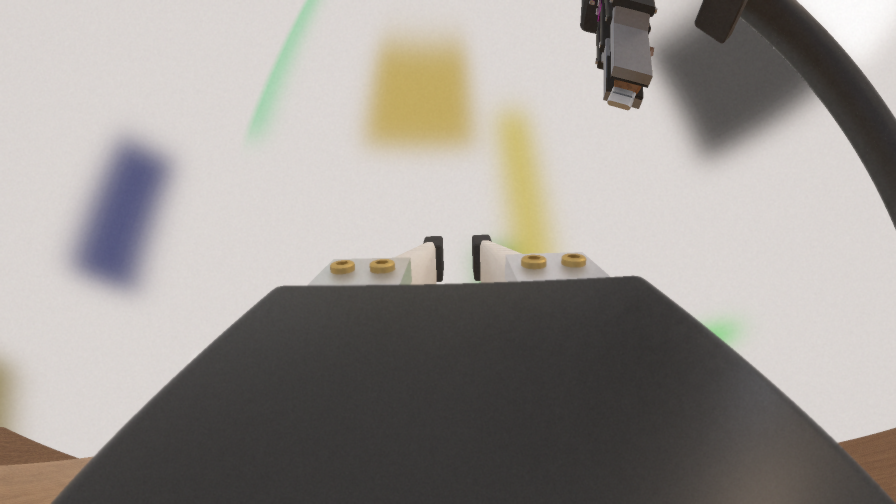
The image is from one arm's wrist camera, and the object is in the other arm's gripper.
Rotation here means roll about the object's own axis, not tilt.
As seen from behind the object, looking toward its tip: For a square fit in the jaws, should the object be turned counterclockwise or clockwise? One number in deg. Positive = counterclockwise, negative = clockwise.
+11
